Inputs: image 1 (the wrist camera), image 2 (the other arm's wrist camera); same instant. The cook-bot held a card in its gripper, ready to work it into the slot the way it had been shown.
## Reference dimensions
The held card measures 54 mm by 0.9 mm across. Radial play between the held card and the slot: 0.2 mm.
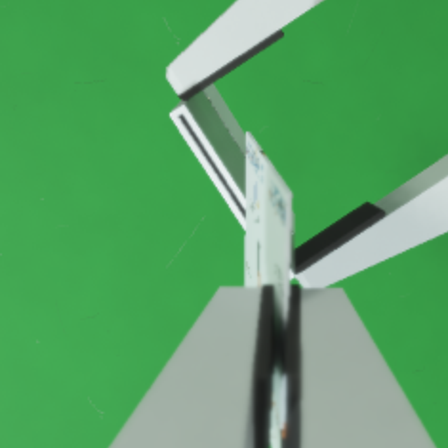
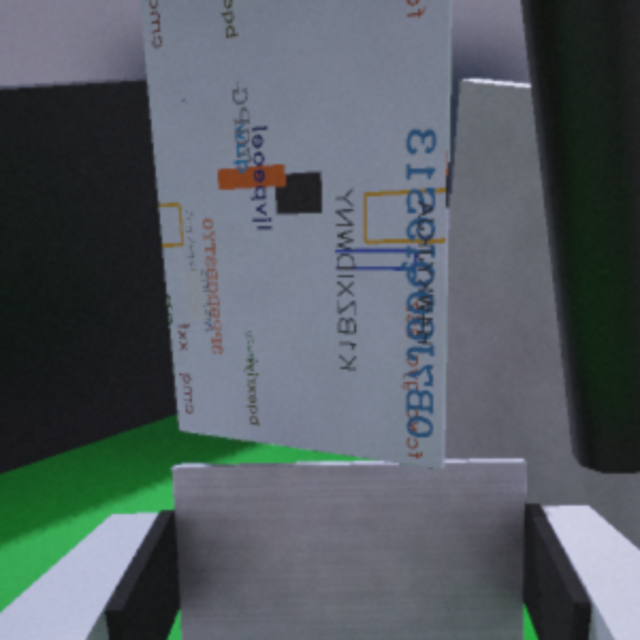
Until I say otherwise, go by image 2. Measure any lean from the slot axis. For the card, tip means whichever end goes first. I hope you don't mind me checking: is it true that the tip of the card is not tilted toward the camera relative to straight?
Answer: Yes
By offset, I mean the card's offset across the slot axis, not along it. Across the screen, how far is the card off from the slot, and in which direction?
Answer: 8 mm to the left
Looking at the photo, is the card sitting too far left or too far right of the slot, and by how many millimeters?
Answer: Too far left, 8 mm
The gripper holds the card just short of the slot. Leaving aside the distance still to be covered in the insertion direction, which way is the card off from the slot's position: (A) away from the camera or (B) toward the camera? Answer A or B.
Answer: A
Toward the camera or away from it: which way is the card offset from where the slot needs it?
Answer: Away
